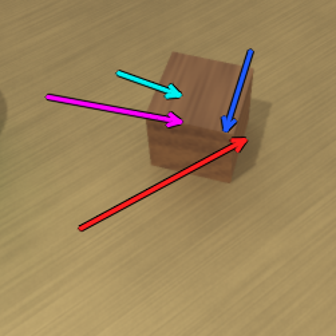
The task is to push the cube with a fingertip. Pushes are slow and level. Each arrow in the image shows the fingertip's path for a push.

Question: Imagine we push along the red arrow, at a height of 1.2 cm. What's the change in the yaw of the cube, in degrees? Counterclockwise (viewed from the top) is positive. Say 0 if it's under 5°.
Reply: 39
